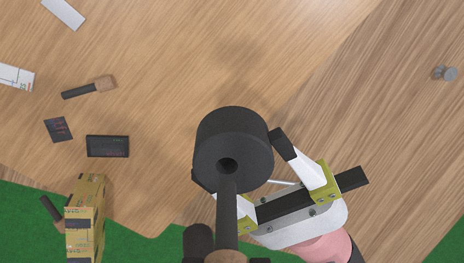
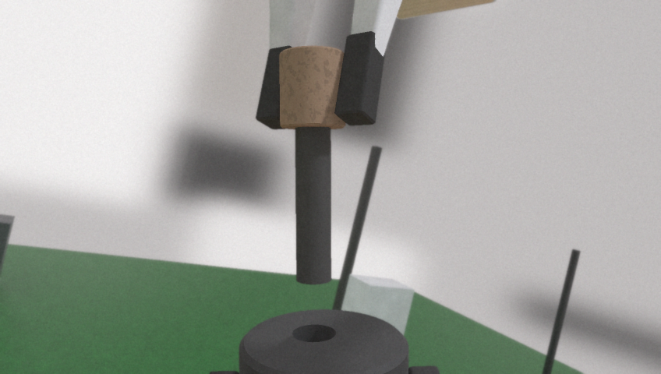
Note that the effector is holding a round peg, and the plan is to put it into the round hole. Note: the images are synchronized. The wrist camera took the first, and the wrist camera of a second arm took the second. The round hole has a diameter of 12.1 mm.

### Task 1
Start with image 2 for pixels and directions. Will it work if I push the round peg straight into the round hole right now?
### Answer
Yes. It's lined up and straight, so guide it straight in.
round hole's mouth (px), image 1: (226, 166)
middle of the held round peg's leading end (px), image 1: (226, 185)
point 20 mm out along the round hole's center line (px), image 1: (226, 193)
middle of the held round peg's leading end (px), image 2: (313, 279)
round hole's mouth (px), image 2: (314, 332)
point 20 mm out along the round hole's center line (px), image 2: (313, 261)
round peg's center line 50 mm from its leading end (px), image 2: (312, 94)
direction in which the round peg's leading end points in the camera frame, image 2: [0.00, 1.00, 0.06]
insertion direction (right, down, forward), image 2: [0.00, 1.00, 0.06]
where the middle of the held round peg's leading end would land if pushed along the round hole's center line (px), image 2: (314, 332)
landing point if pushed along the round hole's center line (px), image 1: (226, 166)

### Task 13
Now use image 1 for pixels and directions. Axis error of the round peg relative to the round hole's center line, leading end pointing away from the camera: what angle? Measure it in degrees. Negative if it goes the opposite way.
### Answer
0

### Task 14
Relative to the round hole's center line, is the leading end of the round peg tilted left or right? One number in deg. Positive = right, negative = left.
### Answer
0
